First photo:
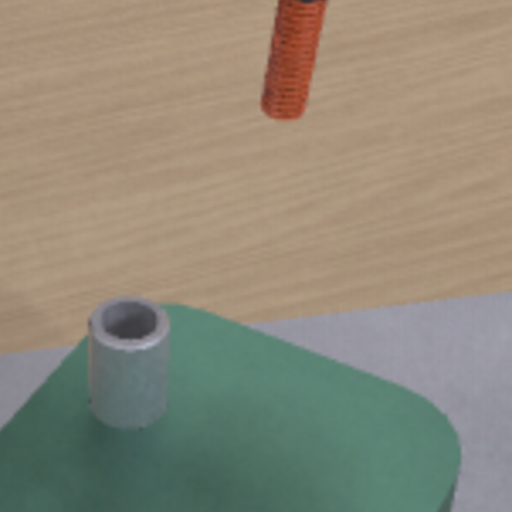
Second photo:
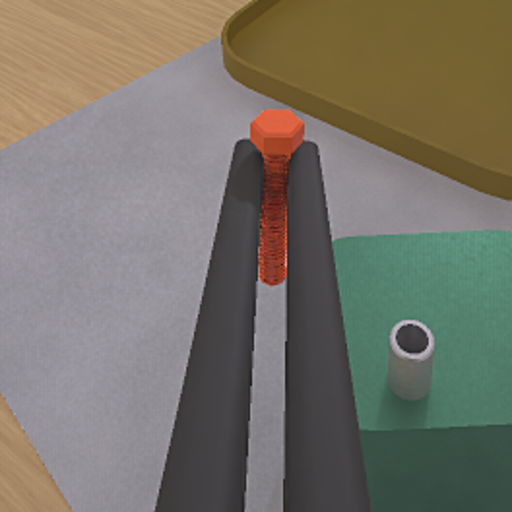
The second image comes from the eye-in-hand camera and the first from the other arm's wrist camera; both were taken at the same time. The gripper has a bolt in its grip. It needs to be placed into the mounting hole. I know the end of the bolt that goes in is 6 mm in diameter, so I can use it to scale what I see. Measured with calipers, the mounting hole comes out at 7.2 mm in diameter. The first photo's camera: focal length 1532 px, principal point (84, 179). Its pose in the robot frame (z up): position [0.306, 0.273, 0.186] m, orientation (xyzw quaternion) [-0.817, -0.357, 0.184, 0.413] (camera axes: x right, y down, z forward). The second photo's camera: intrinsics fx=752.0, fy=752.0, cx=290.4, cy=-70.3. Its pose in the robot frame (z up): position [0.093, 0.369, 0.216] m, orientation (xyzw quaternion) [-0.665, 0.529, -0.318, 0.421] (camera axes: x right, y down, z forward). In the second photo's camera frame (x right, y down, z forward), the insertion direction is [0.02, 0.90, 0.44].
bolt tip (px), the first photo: (282, 107)
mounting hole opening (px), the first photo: (129, 320)
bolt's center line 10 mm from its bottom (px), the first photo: (294, 46)
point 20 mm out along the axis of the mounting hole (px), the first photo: (131, 189)
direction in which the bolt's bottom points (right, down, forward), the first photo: [-0.06, 0.73, 0.68]
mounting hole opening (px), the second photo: (412, 338)
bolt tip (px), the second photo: (272, 276)
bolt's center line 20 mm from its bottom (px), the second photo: (274, 200)
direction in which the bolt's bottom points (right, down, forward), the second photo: [-0.04, 0.94, 0.34]
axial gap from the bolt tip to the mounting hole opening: 15.9 mm
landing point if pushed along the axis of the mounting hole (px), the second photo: (274, 324)
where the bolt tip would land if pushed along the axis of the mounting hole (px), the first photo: (274, 205)
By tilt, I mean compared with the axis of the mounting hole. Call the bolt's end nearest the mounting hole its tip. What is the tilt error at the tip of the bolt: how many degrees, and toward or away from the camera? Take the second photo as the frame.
7° toward the camera
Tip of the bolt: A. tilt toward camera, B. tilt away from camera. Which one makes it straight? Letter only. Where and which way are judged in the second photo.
B
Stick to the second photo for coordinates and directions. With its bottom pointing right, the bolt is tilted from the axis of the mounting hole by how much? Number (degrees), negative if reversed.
-3
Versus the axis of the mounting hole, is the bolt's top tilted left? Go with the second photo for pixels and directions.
no
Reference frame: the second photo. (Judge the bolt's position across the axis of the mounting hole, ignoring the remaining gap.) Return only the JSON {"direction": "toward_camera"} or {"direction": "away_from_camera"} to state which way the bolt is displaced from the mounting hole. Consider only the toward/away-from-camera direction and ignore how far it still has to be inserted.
{"direction": "away_from_camera"}
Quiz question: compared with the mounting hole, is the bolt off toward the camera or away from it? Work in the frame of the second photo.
Away from it
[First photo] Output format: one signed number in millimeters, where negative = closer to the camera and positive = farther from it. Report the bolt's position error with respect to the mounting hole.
25.0
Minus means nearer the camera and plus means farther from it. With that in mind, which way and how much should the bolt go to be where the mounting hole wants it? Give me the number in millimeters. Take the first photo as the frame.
-25.0 mm
